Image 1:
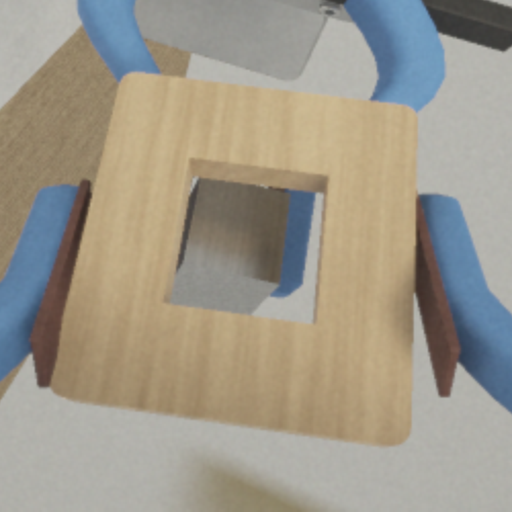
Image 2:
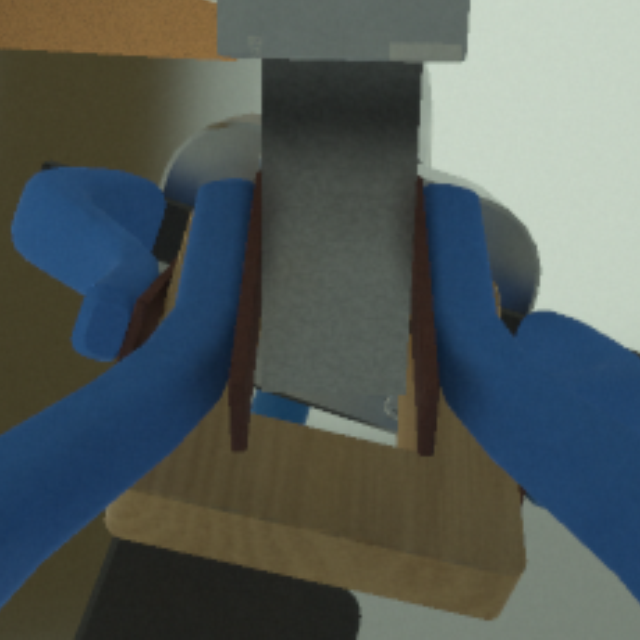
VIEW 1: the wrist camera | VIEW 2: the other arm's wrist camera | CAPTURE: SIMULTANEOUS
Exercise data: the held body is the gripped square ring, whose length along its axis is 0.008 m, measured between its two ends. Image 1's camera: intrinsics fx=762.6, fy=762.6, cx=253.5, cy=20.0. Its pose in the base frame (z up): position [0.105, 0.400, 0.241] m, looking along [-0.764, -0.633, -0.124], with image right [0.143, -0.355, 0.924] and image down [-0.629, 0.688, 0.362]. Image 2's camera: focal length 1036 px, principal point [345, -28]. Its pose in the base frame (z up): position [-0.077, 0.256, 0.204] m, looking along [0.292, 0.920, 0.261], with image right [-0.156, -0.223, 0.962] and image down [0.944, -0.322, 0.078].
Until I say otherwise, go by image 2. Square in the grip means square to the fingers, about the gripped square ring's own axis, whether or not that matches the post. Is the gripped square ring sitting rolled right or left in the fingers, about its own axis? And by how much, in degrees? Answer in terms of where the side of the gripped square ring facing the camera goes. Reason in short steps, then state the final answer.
Across its leading end, its midline runs from [159, 320] to [511, 404]
Square in the fingers, that would run from [164, 306] to [512, 420]
So it's rolled about 6° right
=> Right, 6°

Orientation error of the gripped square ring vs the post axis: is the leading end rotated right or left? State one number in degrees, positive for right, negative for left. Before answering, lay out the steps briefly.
Leading end at [337, 363]
10 mm back along its center line: [316, 419]
If it were straight, that would be at [335, 430]
The difference has a component of 19.3 px left
At about 8.18 px/mm, that's 19.3 / 8.18 = 2.4 mm
Its tail end leans asin(2.4 / 10) = 14° that way, so its leading end points right
=> 14

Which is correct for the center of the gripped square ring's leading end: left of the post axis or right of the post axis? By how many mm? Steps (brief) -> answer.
Leading end at [337, 363], post at [335, 345]
Gap along the axis ≈ 7.9 mm
Pushed straight on, it lands at [338, 307]
Its miss has a component of 3.0 px right
Scale that way ≈ 8.85 px/mm
Offset = 3.0 / 8.85 = 0.3 mm
=> Right, 0.3 mm

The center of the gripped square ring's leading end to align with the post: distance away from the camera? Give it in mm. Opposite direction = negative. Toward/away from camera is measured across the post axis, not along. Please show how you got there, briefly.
Image 2: leading end at [337, 363], post at [335, 345]
Image 1: leading end at [248, 251], post at [239, 226]
Let g be the gap along the axis, d the offset away from image 2's camera, and s the offset to the right in image 2
s ≈ 0.3 mm
In image 2 it looks 1.9 mm out along the axis: 0.78 g - 0.63 d = 1.9
In image 1 it looks -2.0 mm out along the axis: 0.43 g - 0.82 d + 0.37 s = -2.0
Solving: g = 7.8 mm, d = 6.7 mm
=> -6.7

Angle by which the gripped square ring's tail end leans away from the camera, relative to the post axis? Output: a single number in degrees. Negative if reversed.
8

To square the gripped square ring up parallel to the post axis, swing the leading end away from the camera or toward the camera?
Away

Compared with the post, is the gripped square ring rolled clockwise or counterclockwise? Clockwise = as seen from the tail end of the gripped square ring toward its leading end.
Counterclockwise

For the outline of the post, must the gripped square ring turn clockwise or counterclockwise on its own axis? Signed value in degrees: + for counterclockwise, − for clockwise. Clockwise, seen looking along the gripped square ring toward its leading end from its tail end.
-2
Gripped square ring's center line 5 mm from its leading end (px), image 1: [249, 242]
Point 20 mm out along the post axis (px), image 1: [277, 171]
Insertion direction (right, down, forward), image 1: [-0.27, 0.57, 0.77]
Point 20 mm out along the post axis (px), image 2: [331, 488]
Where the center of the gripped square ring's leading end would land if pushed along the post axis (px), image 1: [234, 269]
